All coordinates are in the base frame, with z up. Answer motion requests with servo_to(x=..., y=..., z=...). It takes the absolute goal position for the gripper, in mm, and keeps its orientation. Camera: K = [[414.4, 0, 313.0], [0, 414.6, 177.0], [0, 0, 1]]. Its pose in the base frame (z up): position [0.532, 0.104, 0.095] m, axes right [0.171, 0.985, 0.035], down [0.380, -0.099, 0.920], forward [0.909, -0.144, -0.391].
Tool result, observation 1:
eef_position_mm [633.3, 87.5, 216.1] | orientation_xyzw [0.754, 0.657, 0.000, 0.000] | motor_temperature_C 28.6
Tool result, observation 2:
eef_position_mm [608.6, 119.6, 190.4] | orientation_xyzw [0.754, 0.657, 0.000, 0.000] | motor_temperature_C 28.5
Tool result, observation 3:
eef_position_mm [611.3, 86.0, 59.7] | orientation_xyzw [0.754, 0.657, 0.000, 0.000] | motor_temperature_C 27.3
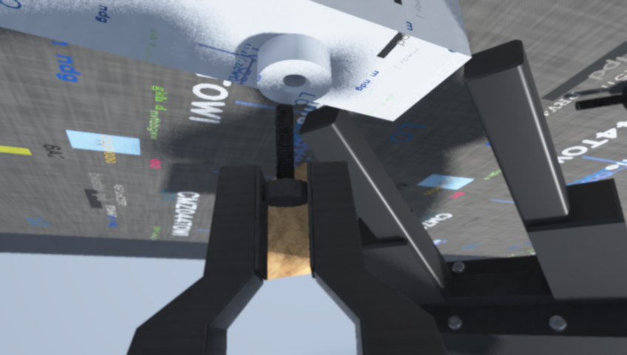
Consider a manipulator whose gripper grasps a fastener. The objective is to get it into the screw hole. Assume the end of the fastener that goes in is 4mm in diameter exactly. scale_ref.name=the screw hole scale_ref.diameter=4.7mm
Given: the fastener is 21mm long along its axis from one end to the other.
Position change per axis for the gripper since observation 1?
[-22.0, -1.5, -156.4]
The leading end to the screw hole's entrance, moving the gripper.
servo_to(x=603.7, y=89.9, z=59.4)
